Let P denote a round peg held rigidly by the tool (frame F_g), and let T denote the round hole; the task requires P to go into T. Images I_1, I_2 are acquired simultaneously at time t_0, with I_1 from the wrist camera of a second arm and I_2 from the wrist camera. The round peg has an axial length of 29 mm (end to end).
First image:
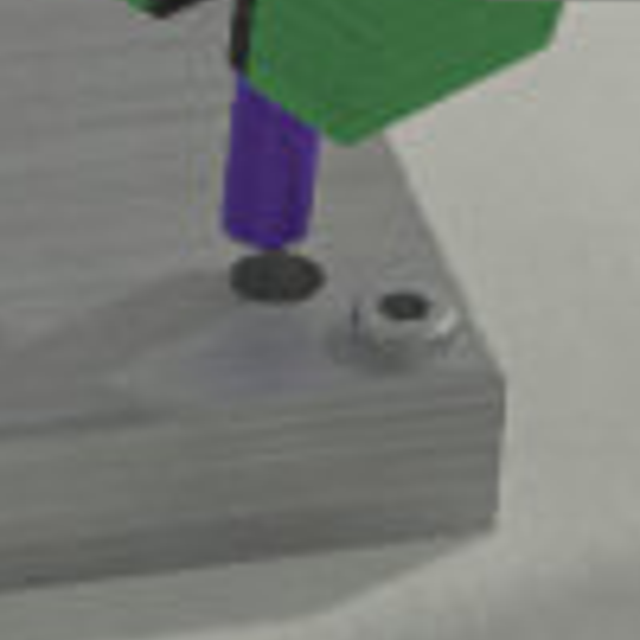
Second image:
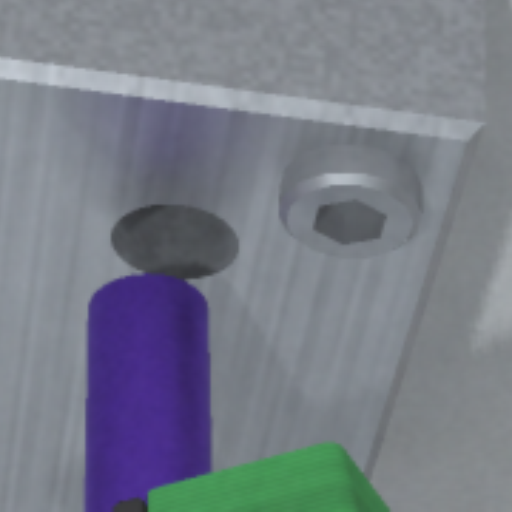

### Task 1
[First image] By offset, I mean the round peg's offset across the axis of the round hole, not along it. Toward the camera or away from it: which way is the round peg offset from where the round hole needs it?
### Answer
Away
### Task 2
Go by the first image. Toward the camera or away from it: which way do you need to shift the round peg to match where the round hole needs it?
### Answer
Toward
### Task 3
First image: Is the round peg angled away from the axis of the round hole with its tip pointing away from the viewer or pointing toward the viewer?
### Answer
away
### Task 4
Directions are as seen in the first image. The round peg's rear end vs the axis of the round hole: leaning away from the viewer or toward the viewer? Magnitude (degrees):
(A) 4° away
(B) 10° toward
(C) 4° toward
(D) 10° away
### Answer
C
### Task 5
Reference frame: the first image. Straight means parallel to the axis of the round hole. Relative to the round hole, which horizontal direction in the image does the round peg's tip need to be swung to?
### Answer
Right
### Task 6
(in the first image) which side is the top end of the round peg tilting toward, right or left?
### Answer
right
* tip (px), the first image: [264, 221]
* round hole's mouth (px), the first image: [276, 277]
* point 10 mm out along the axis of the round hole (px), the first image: [279, 148]
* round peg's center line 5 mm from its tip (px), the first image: [272, 160]
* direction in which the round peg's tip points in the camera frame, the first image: [-0.05, 0.75, 0.66]
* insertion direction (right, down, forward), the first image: [0.03, 0.79, 0.61]
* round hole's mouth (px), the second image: [175, 242]
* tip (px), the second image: [148, 311]
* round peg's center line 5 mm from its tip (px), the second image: [148, 396]
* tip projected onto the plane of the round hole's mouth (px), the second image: [154, 246]
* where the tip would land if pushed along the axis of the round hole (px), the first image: [263, 270]
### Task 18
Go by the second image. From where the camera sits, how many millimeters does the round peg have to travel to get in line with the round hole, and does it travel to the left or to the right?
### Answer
1 mm, to the right
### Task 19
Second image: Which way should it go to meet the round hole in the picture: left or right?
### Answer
Right
